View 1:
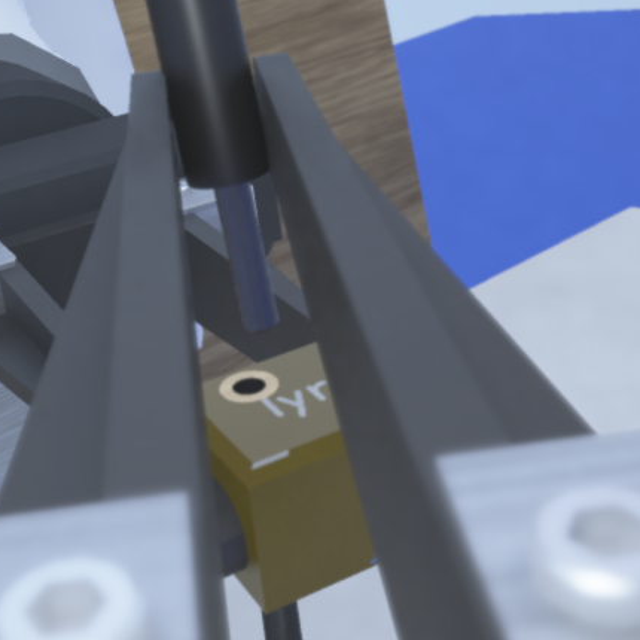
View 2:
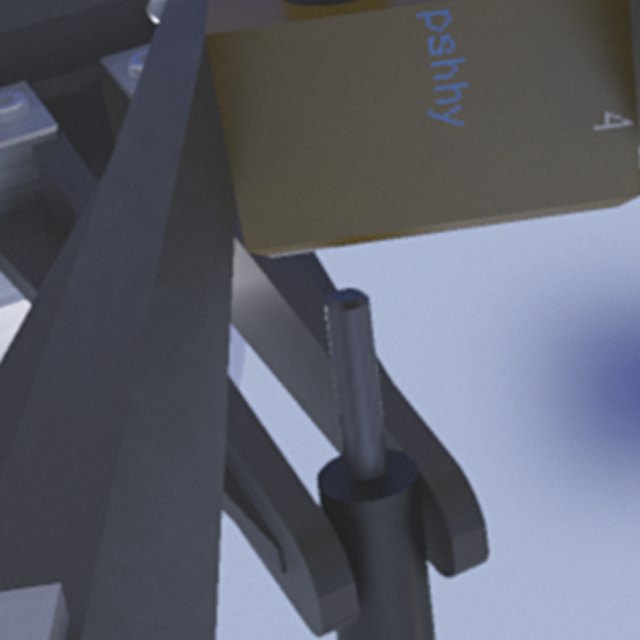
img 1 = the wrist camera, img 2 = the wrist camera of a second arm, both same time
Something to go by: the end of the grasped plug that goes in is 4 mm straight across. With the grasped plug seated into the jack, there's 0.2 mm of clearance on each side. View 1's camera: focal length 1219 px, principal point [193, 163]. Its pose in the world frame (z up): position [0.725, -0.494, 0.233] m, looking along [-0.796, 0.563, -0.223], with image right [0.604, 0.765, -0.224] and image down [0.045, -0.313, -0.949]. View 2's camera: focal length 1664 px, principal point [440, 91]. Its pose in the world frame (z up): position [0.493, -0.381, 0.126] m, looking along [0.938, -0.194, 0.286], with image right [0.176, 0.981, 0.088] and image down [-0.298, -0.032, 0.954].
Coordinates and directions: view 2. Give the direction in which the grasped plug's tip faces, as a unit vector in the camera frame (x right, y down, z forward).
[-0.09, -0.95, -0.31]

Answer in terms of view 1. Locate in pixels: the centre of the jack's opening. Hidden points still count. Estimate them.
[249, 386]

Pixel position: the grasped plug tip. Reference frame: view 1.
[262, 328]

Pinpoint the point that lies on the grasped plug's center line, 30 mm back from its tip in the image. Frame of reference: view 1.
[205, 67]

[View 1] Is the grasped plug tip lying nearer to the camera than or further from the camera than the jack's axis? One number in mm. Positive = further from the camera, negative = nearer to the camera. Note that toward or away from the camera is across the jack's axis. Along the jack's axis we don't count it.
-13.5

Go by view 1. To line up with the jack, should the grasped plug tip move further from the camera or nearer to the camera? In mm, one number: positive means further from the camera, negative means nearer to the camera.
13.5

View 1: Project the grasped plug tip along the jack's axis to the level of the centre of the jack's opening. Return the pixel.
[277, 443]

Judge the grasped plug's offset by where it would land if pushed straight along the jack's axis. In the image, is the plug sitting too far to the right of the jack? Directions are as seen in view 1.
Yes

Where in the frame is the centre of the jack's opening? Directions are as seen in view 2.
[368, 213]

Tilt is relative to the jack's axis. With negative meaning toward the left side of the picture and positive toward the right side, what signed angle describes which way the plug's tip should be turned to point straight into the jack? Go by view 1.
-4.6°

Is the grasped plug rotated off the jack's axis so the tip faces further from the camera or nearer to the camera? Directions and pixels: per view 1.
nearer

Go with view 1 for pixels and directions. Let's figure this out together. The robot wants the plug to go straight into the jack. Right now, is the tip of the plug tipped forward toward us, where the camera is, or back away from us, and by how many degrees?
Forward toward us, 5.3 degrees.

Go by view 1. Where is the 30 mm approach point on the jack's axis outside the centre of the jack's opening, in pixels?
[219, 163]

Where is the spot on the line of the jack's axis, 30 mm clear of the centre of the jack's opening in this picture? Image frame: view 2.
[415, 522]

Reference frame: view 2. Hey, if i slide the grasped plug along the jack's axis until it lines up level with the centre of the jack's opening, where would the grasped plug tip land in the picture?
[321, 142]

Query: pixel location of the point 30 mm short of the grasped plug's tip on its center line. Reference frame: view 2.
[380, 586]

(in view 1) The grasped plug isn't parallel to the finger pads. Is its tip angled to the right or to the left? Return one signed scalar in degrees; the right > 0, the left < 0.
4.7

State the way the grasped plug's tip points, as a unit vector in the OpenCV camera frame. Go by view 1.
[0.21, 0.95, 0.25]

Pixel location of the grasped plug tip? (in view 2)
[346, 294]
